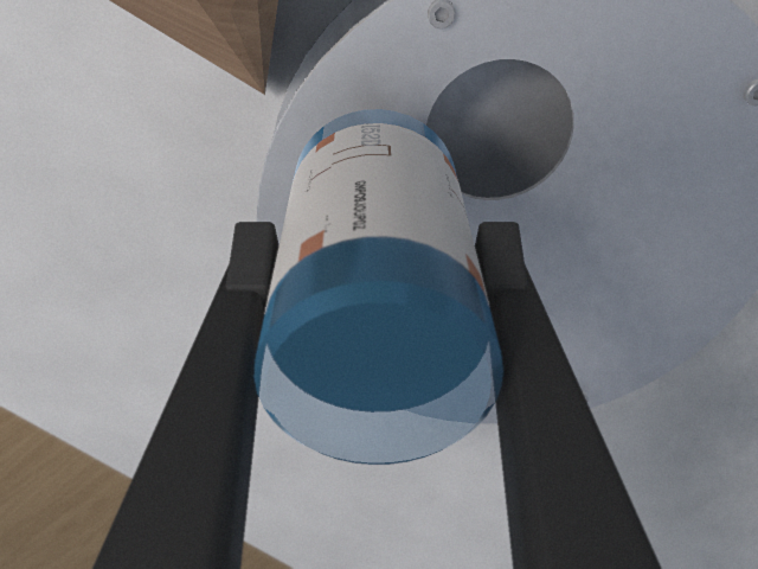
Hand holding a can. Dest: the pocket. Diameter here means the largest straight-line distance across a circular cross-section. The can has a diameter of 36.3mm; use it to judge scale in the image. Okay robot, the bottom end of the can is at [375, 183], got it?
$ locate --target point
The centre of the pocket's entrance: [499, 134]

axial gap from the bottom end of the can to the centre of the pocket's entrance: 22 mm
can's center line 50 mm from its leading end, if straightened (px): [378, 323]
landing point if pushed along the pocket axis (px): [374, 144]
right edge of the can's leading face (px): [444, 167]
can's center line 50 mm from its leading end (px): [377, 322]
